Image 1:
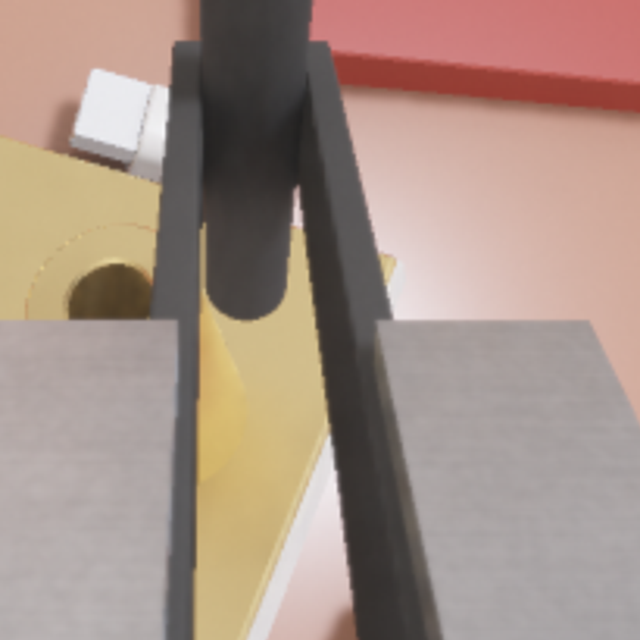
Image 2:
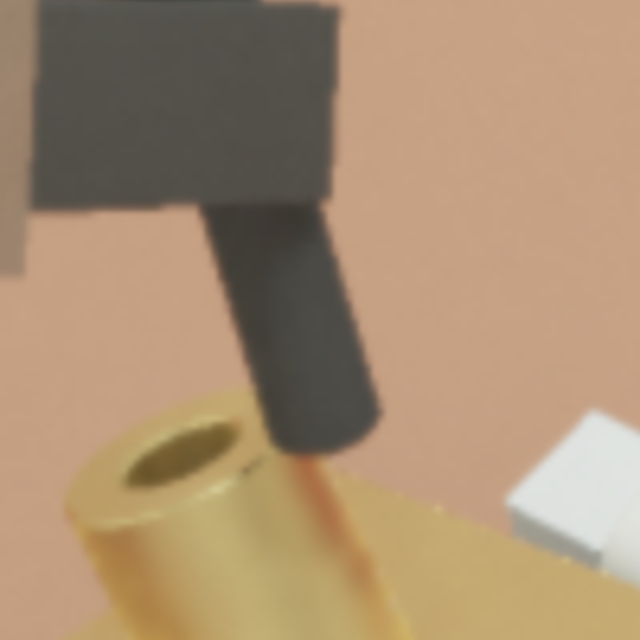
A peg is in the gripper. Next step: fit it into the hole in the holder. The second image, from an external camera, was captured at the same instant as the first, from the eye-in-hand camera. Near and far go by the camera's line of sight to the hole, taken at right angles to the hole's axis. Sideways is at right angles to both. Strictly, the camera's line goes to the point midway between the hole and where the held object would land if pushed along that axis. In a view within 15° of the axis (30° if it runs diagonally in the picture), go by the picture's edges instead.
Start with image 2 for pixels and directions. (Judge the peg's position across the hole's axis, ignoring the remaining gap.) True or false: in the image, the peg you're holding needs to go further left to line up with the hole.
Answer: True
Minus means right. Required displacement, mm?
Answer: 12.4 mm
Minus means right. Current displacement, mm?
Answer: -12.4 mm
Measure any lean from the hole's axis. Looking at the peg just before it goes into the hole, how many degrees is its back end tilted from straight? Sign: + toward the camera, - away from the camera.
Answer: +8°
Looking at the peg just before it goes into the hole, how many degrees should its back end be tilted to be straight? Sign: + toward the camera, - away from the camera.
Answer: -8°
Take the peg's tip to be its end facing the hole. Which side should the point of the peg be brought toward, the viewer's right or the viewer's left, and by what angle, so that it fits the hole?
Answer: The viewer's right, 8°
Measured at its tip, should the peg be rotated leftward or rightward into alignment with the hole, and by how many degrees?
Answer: Rightward, 8°
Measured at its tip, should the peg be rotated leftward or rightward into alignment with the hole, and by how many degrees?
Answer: Rightward, 8°
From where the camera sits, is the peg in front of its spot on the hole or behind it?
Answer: in front
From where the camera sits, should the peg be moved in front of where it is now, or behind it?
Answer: behind
